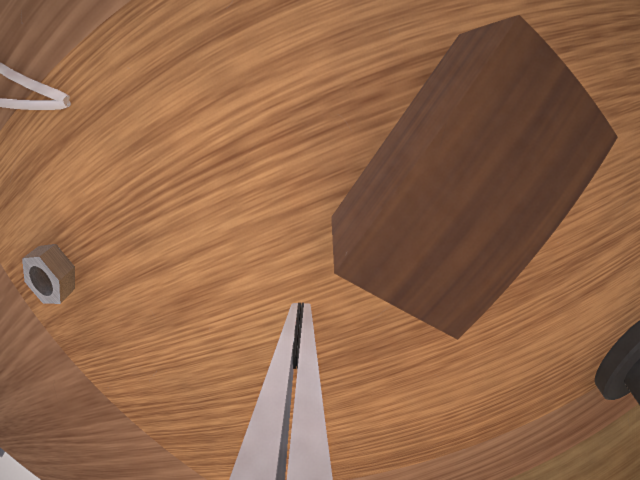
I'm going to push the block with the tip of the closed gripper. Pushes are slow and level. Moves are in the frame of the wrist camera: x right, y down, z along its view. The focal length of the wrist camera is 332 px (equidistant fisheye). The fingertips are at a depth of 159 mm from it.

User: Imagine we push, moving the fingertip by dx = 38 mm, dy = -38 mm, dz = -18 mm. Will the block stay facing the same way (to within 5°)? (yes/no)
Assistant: yes
